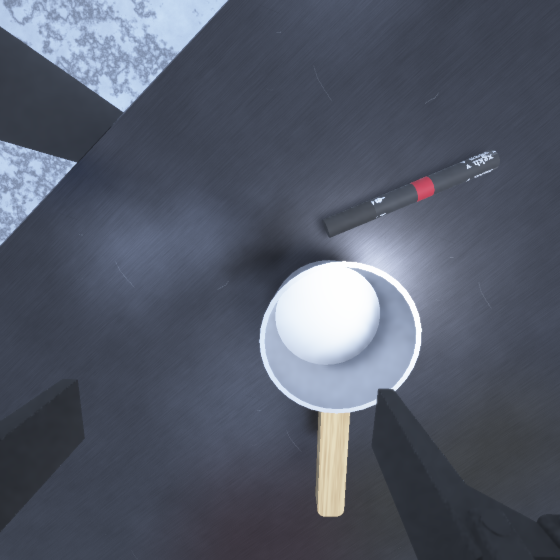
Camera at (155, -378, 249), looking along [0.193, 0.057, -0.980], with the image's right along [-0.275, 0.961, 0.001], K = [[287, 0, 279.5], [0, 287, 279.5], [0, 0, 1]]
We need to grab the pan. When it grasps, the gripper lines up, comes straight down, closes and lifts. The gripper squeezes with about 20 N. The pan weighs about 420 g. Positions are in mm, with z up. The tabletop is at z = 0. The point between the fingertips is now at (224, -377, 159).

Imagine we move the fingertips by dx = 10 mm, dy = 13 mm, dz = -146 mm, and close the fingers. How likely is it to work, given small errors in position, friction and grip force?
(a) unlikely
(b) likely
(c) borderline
b

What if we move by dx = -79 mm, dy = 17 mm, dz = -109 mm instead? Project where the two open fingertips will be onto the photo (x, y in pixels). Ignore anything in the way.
(232, 212) and (385, 218)
